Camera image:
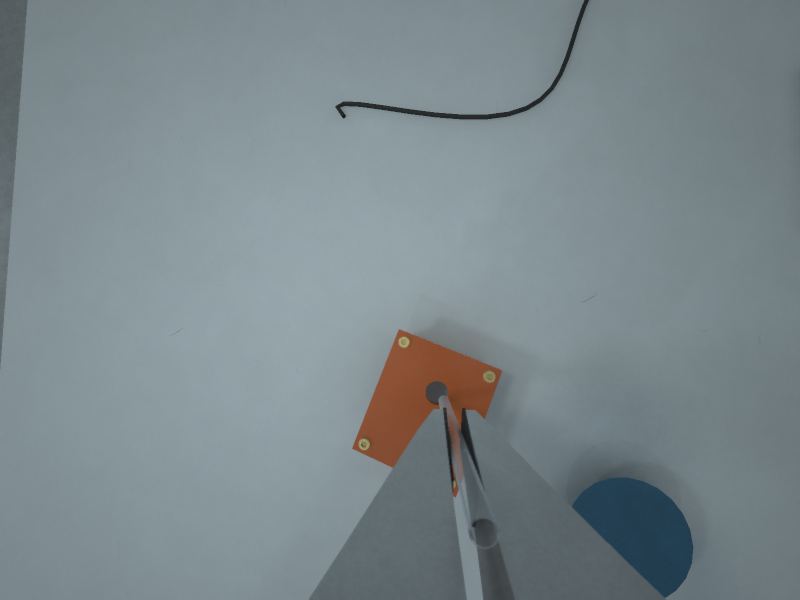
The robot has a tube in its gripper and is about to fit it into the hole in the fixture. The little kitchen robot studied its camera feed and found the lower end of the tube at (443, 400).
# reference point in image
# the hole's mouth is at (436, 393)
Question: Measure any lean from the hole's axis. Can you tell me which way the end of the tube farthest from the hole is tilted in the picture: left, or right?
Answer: Right

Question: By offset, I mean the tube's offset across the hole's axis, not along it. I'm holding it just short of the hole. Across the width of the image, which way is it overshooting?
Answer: To the right.

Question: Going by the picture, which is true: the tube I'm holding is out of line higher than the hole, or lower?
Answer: lower

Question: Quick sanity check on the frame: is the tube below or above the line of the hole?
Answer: Below

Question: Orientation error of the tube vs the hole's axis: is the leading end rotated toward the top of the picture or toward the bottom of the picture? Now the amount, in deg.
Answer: 0 degrees

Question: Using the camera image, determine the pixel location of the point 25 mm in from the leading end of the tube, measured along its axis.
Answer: (447, 413)

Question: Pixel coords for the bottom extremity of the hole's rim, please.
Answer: (437, 404)

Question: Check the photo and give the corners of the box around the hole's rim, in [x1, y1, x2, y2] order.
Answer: [425, 381, 448, 404]

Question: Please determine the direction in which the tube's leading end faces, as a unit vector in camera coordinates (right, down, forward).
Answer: [0.07, 0.10, 0.99]

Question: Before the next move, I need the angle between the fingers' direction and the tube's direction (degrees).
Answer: 24 degrees

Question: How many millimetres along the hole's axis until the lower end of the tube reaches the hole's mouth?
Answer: Unclear when looking along the axis: about 0 to 14 mm. A look from the side would settle it.

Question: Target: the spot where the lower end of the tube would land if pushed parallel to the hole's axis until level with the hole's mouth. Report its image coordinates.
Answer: (443, 398)

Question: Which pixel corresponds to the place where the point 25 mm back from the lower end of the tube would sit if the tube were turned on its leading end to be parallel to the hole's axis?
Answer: (445, 412)

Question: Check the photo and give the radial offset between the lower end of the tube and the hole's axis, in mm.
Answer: 4.4 mm
